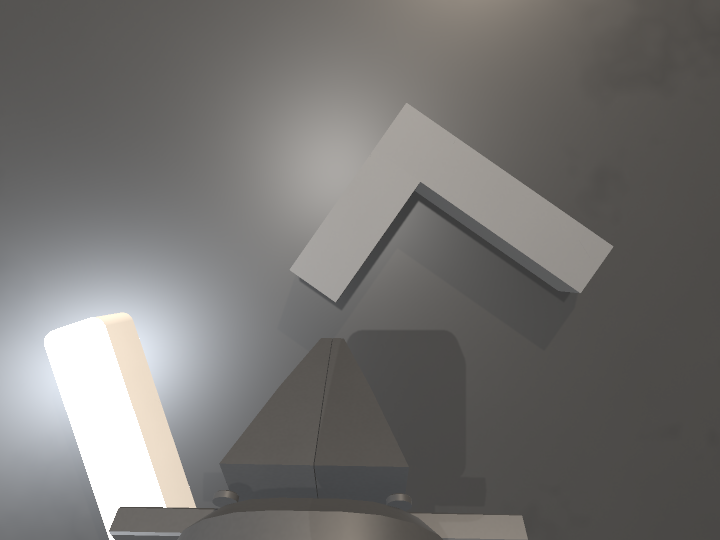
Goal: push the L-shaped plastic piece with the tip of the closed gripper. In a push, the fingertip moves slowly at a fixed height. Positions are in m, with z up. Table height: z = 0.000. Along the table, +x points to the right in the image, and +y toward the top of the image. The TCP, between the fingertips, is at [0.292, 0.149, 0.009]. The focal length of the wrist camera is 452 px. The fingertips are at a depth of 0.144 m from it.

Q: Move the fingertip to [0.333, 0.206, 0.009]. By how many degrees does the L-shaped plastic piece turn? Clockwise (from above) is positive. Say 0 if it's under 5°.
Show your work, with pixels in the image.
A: The push goes from [333, 354] to [462, 174].
In the image, it goes mostly up.
The center of mass is at [437, 211].
The push's line passes through the center of mass.
Pushing up, through the center of mass, slides it with almost no turn.
Answer: 0
